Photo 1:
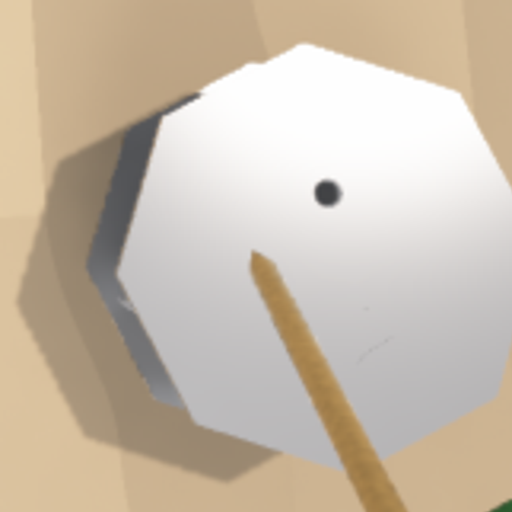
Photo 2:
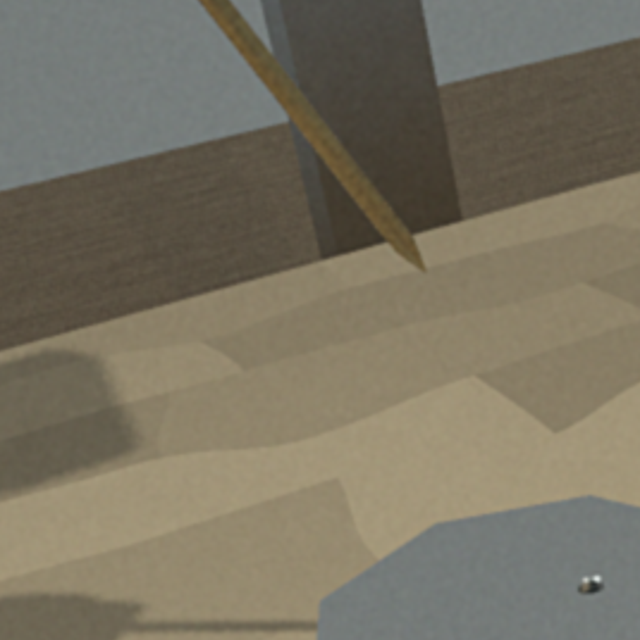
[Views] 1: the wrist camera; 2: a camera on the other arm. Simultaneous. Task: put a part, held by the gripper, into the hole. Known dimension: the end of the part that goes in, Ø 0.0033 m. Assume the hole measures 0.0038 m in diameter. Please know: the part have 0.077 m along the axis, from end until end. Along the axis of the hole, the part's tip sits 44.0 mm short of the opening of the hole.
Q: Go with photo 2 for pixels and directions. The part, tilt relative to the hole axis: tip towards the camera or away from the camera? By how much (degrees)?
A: away, 4°
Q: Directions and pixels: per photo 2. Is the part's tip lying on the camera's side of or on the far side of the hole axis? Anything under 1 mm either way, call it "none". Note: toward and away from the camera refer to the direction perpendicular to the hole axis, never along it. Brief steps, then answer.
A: Photo 2: tip at (425, 271), hole at (590, 585)
Photo 1: tip at (253, 251), hole at (328, 193)
Let g be the gap along the axis, d the offset away from photo 2's camera, and s the offset to the right in photo 2
s ≈ -15.3 mm
In photo 2 it looks 48.8 mm out along the axis: 0.86 g + 0.52 d + 0.02 s = 48.8
In photo 1 it looks -9.2 mm out along the axis: 0.35 g - 0.88 d + 0.33 s = -9.2
Solving: g = 43.7 mm, d = 22.1 mm
Answer: far side
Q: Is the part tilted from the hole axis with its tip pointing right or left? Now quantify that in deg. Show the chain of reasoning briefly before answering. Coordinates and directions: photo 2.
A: Tip at (425, 271)
30 mm back along its center line: (294, 102)
If it were straight, that would be at (383, 63)
The difference has a component of 94.5 px left
At about 7.47 px/mm, that's 94.5 / 7.47 = 12.7 mm
Its rear end leans asin(12.7 / 30) = 25° that way, so its tip points right
Answer: right, 25°
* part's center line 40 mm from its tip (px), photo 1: (352, 444)
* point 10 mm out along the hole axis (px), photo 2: (580, 526)
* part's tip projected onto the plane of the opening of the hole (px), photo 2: (478, 533)
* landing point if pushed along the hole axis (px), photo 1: (166, 244)
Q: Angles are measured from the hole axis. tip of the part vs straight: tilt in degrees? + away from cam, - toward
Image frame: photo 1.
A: +4°
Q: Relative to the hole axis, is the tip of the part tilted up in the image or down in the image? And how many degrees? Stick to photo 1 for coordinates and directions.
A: up, 25°
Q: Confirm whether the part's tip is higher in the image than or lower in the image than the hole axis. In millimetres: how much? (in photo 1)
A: lower, 8.0 mm
